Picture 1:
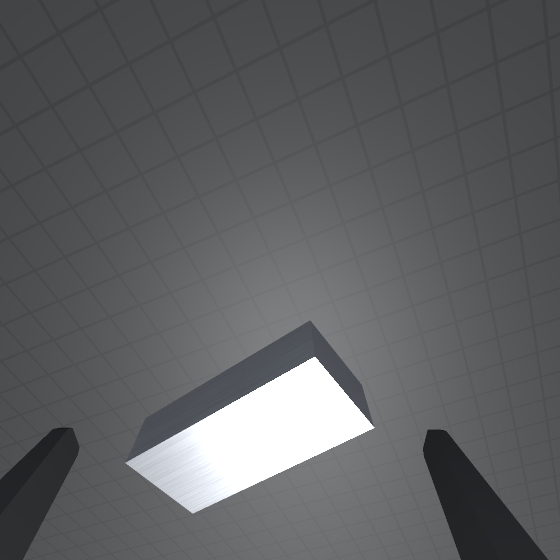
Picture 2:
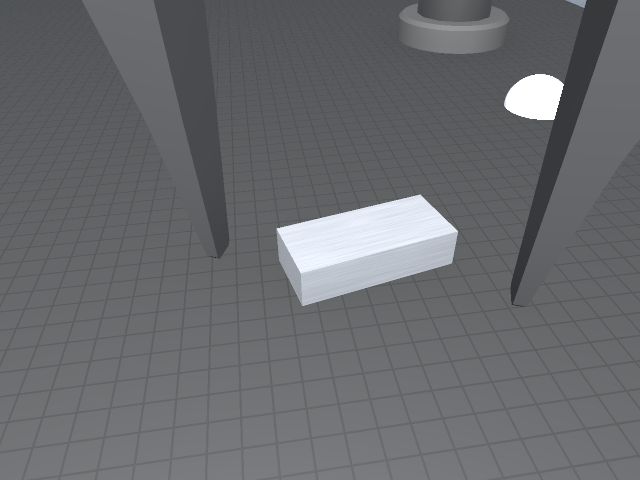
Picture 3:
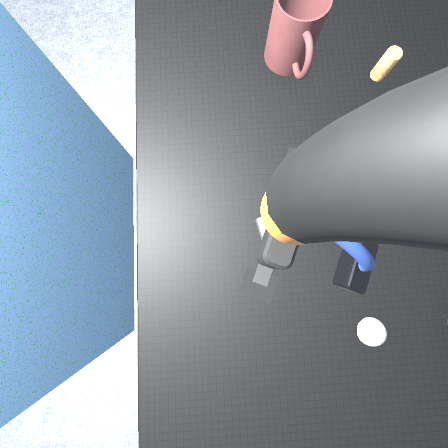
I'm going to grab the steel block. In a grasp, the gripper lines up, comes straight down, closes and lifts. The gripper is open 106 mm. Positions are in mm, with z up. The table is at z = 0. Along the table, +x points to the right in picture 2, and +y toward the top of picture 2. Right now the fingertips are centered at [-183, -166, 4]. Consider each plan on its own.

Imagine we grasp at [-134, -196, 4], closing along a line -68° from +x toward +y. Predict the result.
A finger hits the steel block on the way in.

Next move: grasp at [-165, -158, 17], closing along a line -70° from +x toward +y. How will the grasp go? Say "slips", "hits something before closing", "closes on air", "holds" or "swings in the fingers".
closes on air

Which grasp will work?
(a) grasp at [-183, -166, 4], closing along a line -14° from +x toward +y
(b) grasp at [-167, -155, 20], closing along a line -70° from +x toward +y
(a)

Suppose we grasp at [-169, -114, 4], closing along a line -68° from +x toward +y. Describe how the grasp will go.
It slips out as the fingers close.

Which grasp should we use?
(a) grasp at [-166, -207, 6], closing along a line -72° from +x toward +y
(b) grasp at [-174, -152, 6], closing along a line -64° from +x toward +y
(b)

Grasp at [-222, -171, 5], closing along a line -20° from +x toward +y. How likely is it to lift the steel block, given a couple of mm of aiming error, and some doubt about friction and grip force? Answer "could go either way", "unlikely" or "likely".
unlikely

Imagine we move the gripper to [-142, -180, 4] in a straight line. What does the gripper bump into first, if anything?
The steel block

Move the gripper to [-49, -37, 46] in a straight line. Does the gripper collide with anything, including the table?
No.

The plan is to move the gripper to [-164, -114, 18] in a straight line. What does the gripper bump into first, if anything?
Nothing
